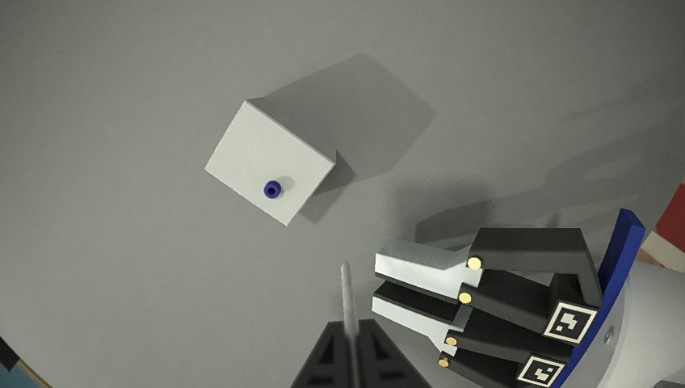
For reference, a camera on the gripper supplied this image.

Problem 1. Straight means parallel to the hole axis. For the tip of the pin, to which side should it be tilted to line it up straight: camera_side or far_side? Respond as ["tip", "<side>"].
["tip", "camera_side"]

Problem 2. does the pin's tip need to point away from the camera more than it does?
no

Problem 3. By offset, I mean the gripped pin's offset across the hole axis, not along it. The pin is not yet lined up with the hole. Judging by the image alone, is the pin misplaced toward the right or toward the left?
Toward the right

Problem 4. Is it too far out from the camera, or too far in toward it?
Too far out from the camera, 3.4 mm.

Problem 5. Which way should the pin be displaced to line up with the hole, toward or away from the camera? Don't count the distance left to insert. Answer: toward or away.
toward
